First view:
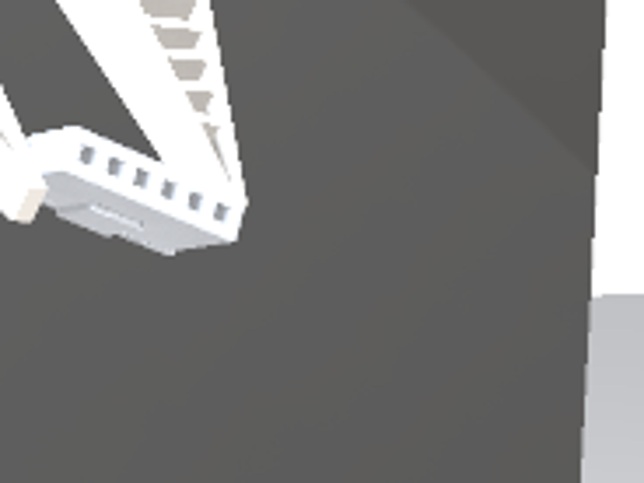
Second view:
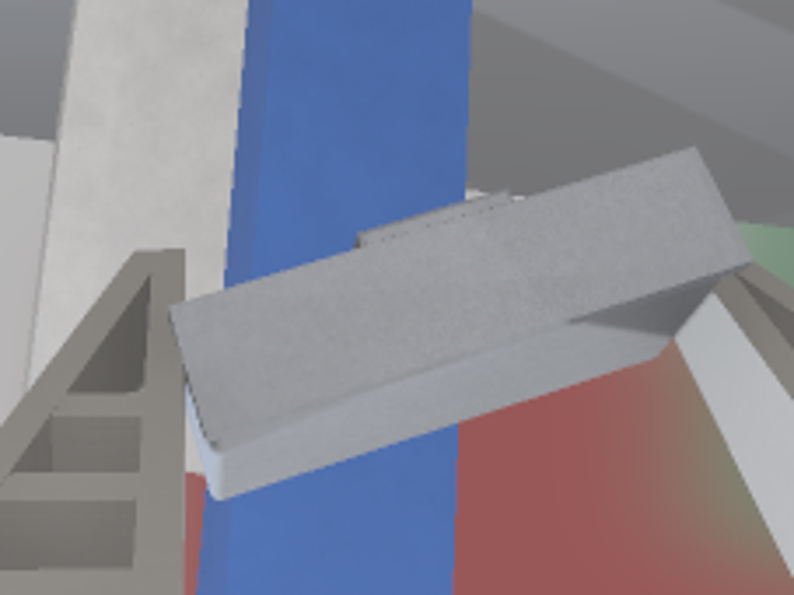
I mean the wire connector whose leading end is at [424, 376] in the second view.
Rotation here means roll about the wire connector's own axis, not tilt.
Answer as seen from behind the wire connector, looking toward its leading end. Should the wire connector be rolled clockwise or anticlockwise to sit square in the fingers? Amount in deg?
Clockwise, 16°
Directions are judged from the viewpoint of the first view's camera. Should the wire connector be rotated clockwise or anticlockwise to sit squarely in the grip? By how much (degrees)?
Anticlockwise, 16°
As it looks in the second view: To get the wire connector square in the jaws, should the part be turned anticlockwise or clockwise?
Clockwise
